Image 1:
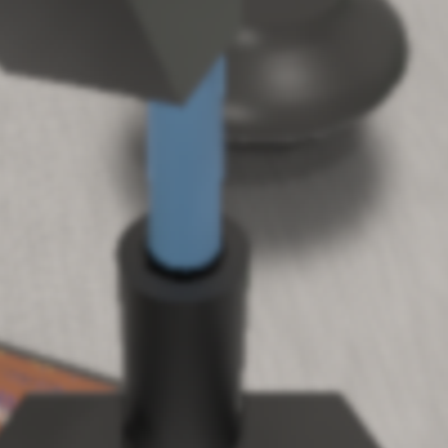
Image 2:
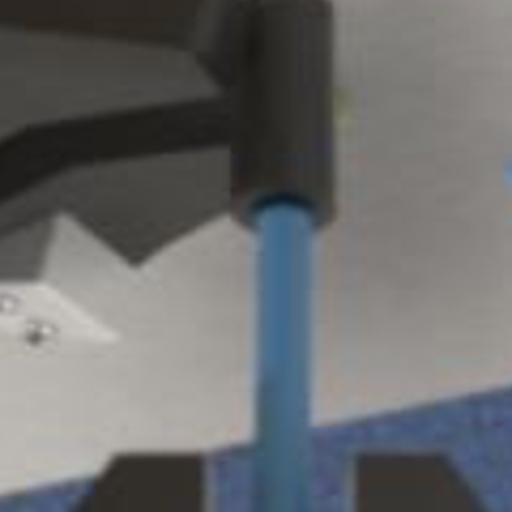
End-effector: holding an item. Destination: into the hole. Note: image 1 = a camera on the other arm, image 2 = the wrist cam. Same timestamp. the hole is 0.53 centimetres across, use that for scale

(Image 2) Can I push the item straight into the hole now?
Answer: Yes. It's lined up and straight, so push it straight in.
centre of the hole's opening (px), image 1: [183, 251]
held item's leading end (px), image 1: [184, 242]
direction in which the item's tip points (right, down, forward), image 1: [0.00, 0.63, 0.78]
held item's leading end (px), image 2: [284, 220]
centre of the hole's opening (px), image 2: [283, 212]
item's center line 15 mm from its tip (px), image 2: [282, 378]
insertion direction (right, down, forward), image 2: [0.01, -0.94, 0.33]
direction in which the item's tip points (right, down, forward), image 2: [0.01, -0.94, 0.33]
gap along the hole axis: 0.8 mm
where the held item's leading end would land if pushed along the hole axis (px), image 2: [284, 212]
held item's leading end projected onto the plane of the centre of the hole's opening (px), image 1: [184, 250]
